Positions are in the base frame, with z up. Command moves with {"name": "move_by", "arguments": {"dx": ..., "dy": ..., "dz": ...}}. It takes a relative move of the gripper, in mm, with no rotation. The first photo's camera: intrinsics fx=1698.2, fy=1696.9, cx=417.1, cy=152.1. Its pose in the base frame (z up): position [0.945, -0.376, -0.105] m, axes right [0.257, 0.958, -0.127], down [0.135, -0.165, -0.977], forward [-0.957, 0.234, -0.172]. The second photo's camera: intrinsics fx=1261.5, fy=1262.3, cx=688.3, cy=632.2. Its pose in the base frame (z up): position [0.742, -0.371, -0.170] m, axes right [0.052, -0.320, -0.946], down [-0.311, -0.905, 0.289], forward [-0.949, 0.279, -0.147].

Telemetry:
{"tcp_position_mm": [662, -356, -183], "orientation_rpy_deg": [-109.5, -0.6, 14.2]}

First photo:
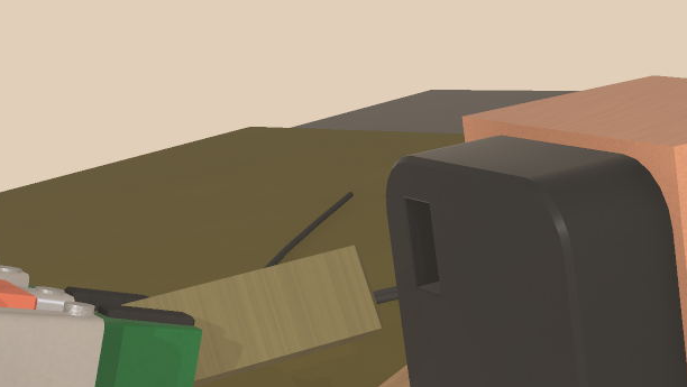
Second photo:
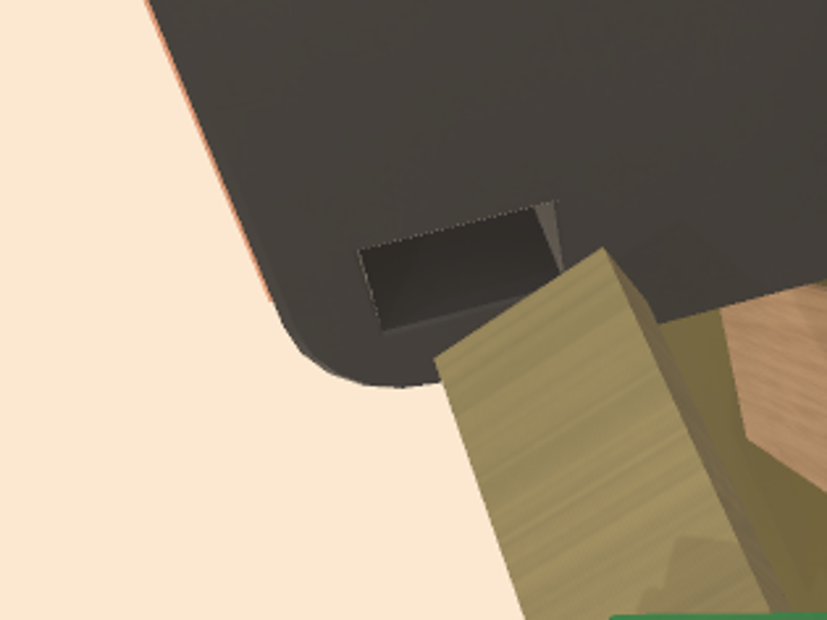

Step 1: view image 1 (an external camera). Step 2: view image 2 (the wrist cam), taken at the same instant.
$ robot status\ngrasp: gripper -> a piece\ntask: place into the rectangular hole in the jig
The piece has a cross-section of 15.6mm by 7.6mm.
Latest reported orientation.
[-109.5, -0.6, 14.2]
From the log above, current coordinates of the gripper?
[662, -356, -183]
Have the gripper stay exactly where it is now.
{"name": "move_by", "arguments": {"dx": 0, "dy": 0, "dz": 0}}
